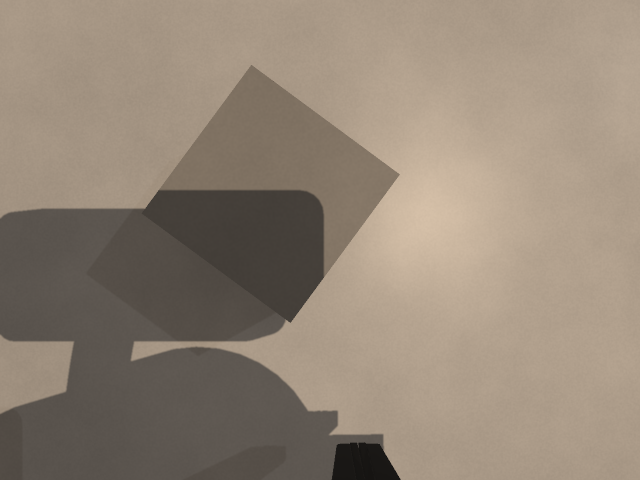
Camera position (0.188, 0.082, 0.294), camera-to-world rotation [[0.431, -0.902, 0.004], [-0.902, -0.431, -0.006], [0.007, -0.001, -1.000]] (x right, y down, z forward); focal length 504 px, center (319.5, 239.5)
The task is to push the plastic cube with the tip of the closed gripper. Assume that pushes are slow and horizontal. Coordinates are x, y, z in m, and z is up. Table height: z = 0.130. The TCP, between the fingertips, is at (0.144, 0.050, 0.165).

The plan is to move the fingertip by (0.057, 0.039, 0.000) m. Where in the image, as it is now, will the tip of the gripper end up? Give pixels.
(316, 186)

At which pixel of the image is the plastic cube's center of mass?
(278, 201)

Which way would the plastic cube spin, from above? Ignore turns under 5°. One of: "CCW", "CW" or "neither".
CCW
